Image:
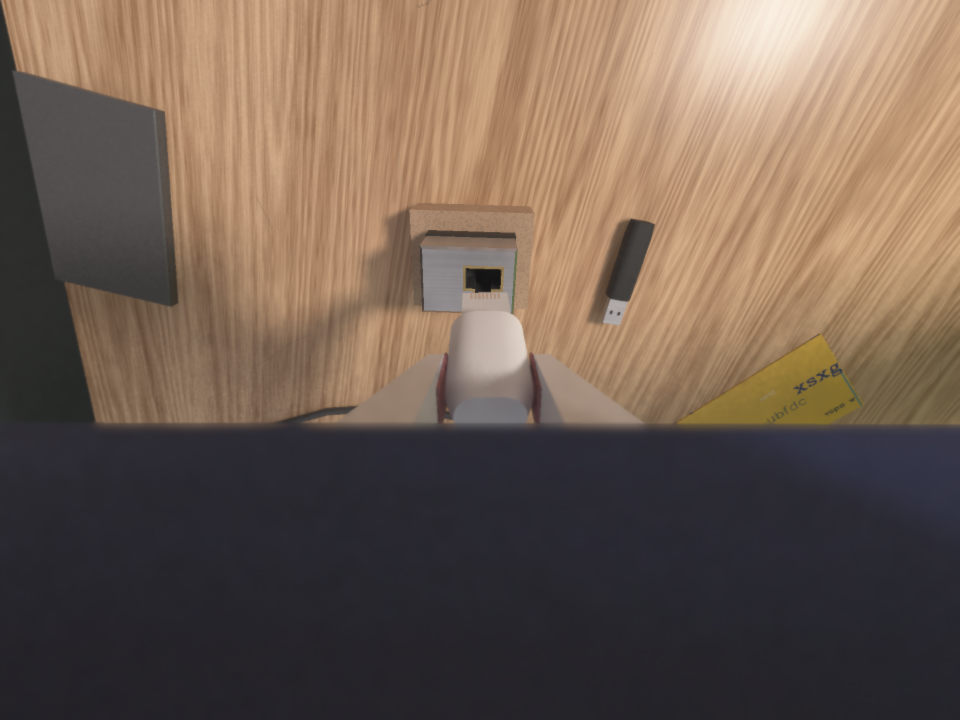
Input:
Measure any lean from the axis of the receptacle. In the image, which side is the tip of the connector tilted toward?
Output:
Left
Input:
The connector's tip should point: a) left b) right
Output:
b
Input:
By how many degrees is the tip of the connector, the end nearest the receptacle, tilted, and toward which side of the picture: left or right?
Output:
2° to the left
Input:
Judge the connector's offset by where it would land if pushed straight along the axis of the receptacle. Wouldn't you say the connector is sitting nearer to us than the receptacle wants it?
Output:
Yes
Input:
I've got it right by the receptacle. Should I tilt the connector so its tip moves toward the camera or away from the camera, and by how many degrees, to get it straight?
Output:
Tip away from the camera, 7°
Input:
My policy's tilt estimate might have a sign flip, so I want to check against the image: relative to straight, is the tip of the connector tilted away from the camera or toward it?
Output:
The tip is tilted toward the camera.
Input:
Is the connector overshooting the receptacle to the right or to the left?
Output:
right
